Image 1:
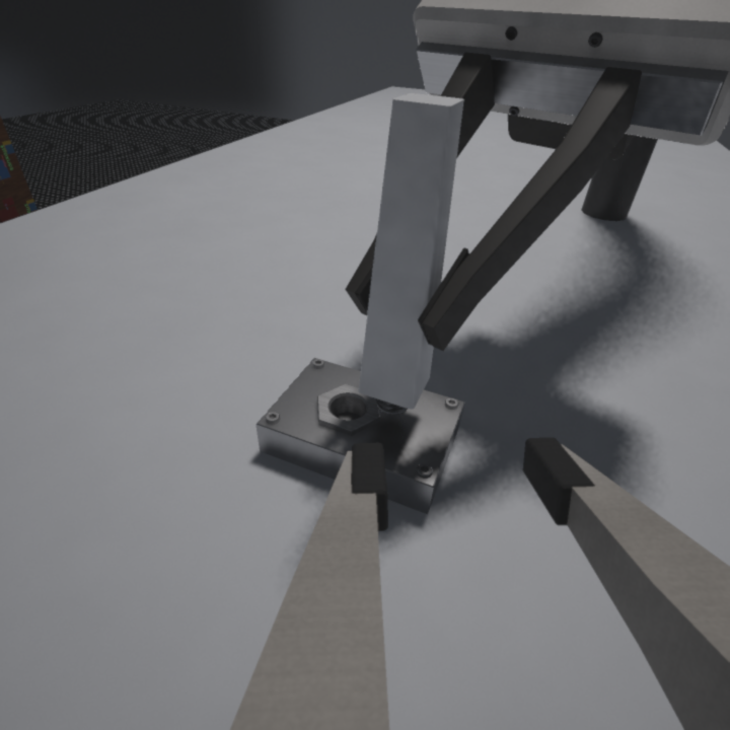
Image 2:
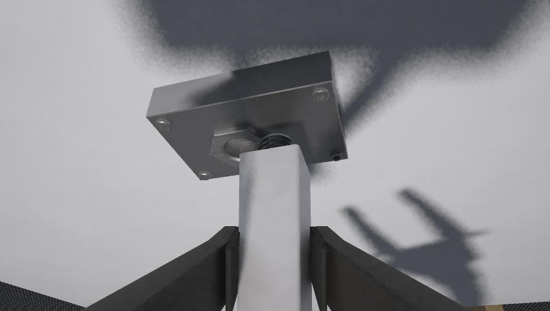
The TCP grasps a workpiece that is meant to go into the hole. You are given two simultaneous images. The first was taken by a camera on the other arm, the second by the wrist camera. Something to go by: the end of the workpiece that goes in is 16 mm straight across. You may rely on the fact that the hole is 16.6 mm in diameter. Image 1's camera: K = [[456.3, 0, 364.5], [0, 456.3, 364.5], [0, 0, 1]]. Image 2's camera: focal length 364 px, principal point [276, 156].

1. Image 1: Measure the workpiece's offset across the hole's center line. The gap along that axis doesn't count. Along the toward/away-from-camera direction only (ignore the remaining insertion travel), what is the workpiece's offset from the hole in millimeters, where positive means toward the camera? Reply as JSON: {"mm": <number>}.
{"mm": 0.9}

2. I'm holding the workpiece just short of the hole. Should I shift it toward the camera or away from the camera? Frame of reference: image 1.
I should shift it away from the camera.

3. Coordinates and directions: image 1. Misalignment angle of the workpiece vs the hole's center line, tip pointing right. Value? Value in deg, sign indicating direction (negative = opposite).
-1
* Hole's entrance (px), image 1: [348, 405]
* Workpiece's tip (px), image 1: [392, 403]
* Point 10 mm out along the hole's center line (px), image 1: [348, 389]
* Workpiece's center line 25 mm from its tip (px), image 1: [397, 359]
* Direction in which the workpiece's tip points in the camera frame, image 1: [-0.05, 0.79, 0.61]
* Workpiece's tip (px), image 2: [276, 143]
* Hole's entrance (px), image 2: [240, 150]
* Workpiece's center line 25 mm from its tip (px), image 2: [276, 192]
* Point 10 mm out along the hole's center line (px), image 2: [239, 167]
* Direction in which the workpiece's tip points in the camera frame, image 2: [0.00, -0.82, 0.58]
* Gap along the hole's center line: 4.1 mm
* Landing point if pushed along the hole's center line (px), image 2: [276, 136]
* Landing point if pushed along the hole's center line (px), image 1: [391, 410]

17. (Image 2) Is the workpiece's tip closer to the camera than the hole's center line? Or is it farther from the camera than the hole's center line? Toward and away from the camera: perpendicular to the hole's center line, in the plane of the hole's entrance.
Closer

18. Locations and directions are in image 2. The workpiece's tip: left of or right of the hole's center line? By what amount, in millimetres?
16.2 mm right

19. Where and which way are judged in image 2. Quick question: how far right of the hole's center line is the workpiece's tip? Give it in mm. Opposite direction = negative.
16.2
